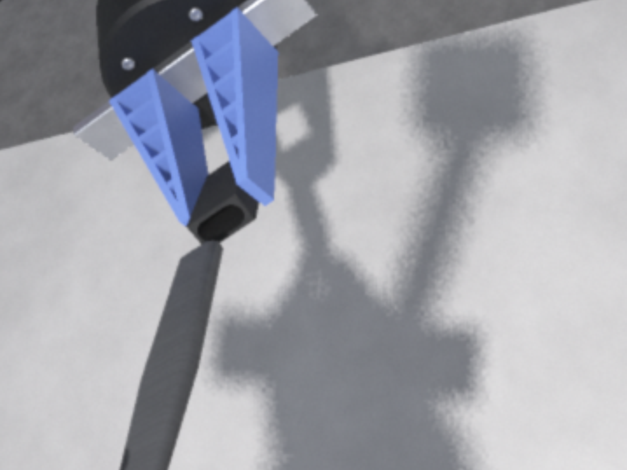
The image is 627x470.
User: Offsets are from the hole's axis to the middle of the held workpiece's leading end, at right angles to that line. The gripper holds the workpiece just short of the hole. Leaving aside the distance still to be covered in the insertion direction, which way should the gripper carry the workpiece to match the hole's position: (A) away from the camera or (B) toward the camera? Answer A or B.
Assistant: B
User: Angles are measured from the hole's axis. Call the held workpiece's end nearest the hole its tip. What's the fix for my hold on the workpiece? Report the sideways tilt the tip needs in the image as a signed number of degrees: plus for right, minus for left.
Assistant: 2°
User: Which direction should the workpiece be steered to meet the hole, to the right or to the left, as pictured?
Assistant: It should be steered to the right.
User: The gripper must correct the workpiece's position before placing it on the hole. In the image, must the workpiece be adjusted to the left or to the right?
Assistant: To the right
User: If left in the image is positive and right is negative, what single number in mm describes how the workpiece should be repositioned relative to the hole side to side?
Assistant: -2.8 mm
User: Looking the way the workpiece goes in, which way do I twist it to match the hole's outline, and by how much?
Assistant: Counterclockwise, 4°
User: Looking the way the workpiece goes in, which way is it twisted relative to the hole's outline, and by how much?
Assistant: Clockwise, 4°
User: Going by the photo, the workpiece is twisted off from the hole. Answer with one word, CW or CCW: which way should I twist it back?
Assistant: CCW
